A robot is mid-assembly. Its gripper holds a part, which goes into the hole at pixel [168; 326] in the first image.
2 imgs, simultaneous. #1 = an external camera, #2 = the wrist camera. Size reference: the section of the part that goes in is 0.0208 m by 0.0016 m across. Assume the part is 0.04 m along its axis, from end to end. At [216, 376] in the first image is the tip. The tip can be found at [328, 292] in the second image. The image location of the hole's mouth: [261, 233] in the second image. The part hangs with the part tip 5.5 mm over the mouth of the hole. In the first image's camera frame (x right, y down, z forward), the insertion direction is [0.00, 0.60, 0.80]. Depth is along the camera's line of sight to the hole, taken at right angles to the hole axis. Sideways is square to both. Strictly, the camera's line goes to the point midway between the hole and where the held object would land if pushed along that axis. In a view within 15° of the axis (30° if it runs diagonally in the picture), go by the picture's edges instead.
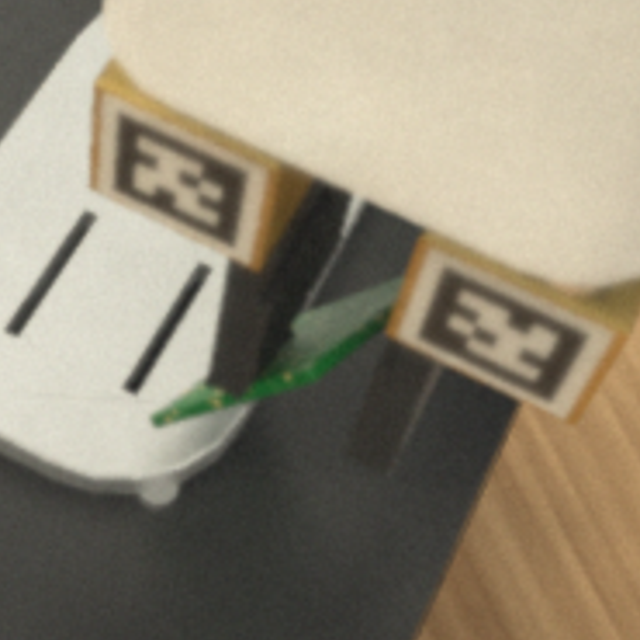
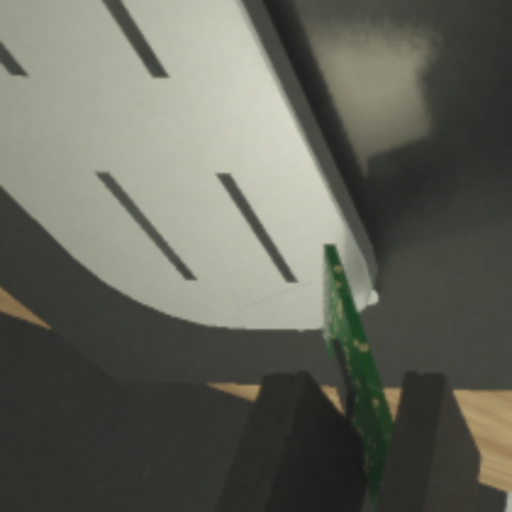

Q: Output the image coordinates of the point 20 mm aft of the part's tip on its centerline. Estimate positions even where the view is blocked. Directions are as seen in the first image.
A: [293, 349]

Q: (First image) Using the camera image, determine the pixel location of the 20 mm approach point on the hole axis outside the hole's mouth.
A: [177, 236]

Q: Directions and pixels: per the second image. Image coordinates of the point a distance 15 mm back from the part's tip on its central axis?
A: [353, 372]

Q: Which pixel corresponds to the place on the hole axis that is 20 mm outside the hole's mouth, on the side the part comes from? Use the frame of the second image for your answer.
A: [202, 340]

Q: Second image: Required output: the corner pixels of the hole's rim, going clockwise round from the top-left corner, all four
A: [214, 173], [230, 173], [299, 283], [286, 282]

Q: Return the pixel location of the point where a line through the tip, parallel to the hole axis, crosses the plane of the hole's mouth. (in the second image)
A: [339, 265]

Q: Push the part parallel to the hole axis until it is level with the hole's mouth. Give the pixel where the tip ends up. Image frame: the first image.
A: [212, 399]

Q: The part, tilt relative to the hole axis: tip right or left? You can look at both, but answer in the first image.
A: Left

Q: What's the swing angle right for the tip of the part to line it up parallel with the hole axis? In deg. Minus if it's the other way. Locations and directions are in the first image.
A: +23

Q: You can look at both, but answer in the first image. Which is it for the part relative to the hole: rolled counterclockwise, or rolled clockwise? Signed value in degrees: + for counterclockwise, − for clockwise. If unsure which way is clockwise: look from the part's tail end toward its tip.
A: -22

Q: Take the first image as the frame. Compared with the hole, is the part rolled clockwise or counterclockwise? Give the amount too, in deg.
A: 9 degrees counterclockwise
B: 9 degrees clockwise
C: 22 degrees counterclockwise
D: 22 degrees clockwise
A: D

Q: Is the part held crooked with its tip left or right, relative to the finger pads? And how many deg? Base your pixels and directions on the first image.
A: 25 degrees left

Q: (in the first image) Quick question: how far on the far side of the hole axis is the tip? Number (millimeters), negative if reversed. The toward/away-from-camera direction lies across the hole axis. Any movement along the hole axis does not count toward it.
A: -9.4

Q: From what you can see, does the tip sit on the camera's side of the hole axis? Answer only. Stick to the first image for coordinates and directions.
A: Yes

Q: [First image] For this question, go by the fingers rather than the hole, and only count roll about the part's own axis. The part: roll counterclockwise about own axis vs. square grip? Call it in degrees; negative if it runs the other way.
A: -23

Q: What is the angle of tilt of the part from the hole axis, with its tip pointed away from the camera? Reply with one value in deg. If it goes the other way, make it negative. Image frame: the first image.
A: +18

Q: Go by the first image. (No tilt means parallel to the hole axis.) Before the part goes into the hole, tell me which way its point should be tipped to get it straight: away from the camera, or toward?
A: Toward
